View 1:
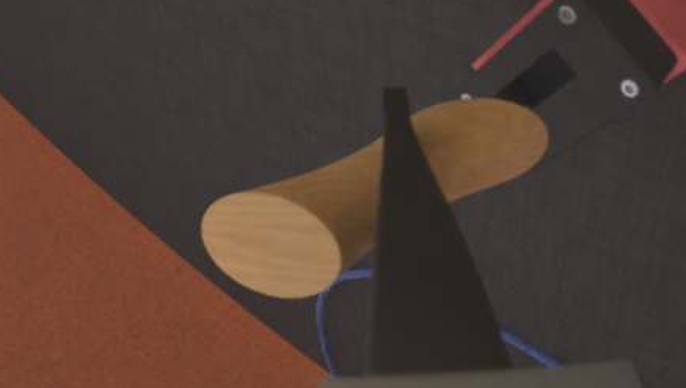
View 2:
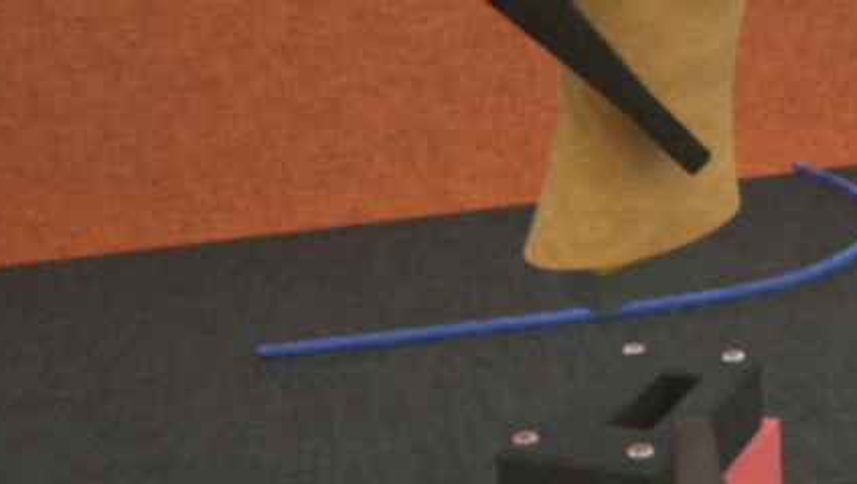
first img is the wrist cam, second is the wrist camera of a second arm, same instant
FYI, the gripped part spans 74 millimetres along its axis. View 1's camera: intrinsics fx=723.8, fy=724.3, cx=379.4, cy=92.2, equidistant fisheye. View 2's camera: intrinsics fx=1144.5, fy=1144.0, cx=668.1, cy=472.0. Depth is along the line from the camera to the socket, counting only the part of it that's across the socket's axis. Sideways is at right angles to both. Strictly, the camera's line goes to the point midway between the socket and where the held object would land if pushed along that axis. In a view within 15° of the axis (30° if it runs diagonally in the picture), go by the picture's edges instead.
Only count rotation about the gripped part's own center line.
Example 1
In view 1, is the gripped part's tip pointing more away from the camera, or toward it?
away

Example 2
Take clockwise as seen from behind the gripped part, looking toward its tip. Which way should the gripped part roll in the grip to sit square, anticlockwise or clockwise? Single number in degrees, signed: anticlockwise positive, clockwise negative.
-29

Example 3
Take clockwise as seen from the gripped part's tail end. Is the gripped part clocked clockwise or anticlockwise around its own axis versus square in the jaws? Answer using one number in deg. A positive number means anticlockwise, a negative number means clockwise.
29

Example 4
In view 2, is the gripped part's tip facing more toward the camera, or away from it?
away
